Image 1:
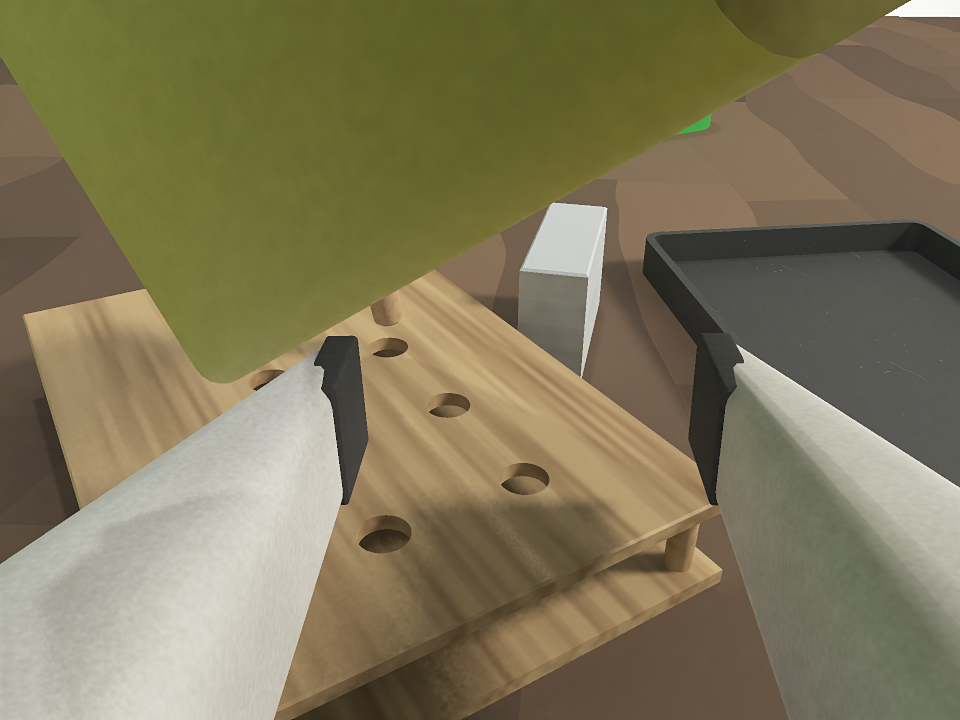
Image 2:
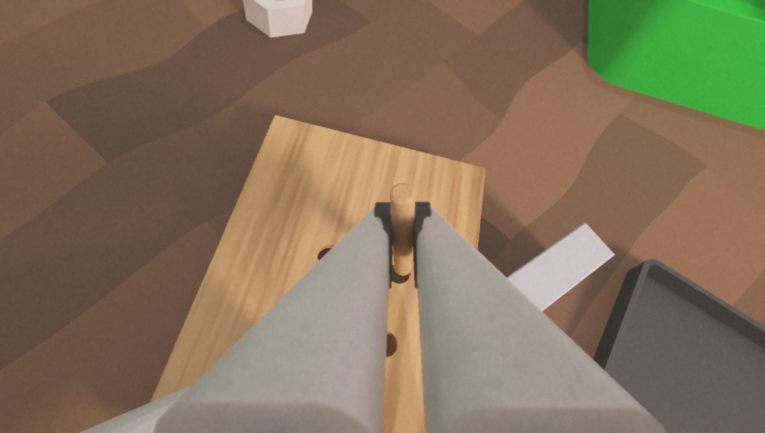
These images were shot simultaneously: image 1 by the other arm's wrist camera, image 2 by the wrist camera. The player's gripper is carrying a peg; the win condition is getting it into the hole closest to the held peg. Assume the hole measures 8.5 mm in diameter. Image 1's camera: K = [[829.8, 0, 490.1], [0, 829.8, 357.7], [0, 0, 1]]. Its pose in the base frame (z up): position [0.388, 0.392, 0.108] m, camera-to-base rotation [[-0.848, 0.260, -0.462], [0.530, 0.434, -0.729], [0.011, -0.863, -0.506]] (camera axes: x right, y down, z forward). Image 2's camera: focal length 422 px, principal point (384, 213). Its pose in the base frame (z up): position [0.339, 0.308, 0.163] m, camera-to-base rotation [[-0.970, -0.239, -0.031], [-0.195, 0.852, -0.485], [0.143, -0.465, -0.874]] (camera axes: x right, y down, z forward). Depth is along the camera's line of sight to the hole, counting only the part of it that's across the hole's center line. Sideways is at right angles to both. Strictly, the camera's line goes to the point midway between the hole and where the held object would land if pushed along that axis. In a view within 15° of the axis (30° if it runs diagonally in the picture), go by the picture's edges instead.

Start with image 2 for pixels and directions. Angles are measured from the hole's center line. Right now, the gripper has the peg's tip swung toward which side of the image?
Right

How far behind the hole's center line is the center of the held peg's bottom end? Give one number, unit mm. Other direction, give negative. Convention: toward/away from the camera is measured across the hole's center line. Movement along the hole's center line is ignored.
-0.6
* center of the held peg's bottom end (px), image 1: (389, 319)
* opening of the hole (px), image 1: (388, 347)
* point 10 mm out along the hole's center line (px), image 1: (385, 305)
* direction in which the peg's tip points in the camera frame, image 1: [0.13, 0.79, 0.60]
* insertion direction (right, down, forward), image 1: [-0.01, 0.86, 0.51]
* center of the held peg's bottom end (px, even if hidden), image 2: (402, 267)
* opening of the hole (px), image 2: (398, 272)
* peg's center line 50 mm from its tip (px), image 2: (402, 192)
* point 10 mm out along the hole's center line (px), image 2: (403, 262)
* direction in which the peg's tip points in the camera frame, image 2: [0.04, 0.48, 0.88]
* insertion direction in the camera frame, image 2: [-0.14, 0.46, 0.87]
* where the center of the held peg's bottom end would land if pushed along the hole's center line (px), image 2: (399, 274)
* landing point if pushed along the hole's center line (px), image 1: (391, 348)
